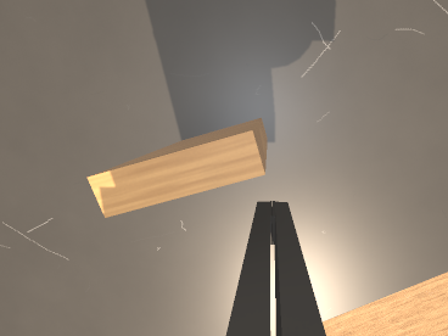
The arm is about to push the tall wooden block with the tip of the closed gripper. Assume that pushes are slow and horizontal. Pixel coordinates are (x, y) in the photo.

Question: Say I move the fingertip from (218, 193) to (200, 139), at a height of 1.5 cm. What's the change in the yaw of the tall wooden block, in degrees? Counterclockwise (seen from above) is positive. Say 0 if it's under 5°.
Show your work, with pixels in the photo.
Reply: In the photo, it goes mostly up.
The center of mass is at (208, 151). Projected to the push's height, it's at (220, 142).
The push's line passes left of the center of mass.
Pushing up, left of the center of mass, turns it clockwise.
Answer: -39
